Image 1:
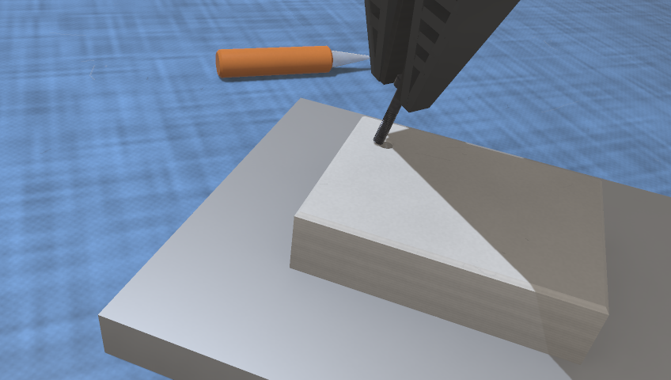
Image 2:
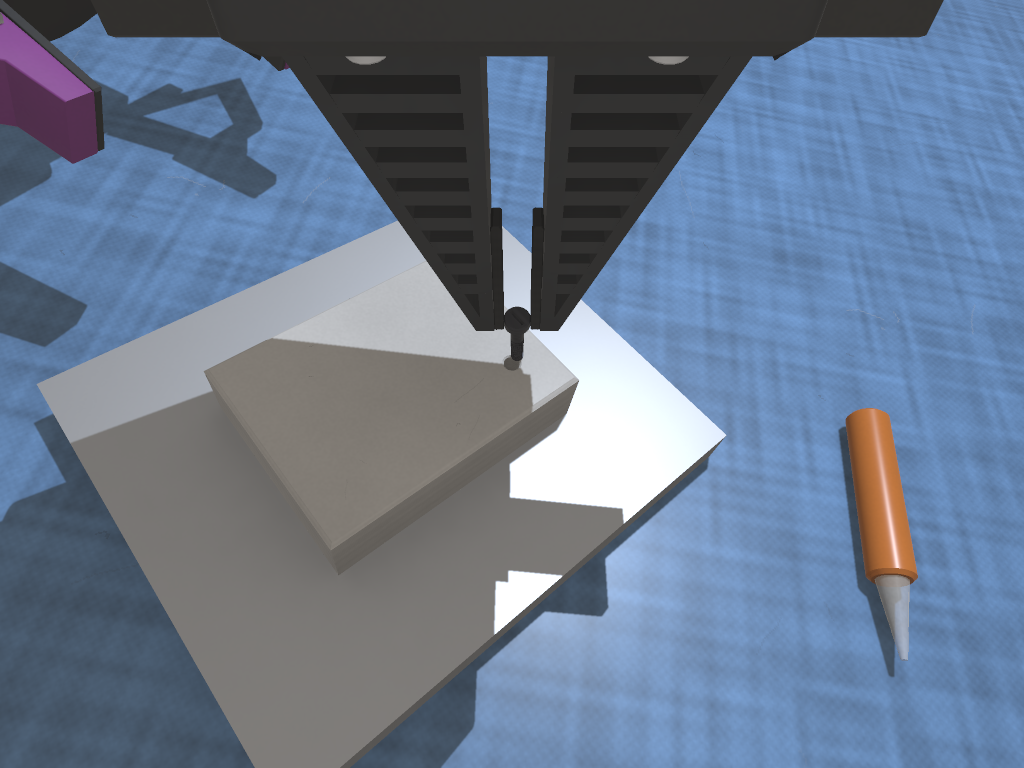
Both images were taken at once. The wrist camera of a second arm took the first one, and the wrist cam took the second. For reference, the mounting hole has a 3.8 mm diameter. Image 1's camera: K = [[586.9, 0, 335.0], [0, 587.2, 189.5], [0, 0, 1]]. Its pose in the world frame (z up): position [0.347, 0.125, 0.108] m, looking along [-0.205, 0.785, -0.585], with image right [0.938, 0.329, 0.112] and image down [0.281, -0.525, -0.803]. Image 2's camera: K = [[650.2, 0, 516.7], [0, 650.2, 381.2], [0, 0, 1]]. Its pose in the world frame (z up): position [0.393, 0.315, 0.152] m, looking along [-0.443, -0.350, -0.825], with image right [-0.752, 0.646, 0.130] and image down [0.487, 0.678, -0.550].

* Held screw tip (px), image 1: (378, 141)
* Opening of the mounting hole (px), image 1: (385, 144)
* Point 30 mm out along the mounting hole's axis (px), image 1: (406, 35)
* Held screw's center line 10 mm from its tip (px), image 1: (393, 110)
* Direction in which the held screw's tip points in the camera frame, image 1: [-0.35, 0.75, 0.56]
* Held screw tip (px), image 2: (517, 355)
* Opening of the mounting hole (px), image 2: (511, 362)
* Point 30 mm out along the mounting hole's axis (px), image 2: (530, 275)
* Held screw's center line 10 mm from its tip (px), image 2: (517, 337)
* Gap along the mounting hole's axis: 0.5 mm
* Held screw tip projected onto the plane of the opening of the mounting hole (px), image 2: (516, 356)
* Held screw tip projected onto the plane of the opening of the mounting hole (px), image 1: (377, 143)
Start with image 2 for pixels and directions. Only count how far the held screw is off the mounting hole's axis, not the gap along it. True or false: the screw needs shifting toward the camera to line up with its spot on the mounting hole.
True
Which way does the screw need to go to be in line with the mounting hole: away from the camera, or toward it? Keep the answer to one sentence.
It needs to go toward the camera.
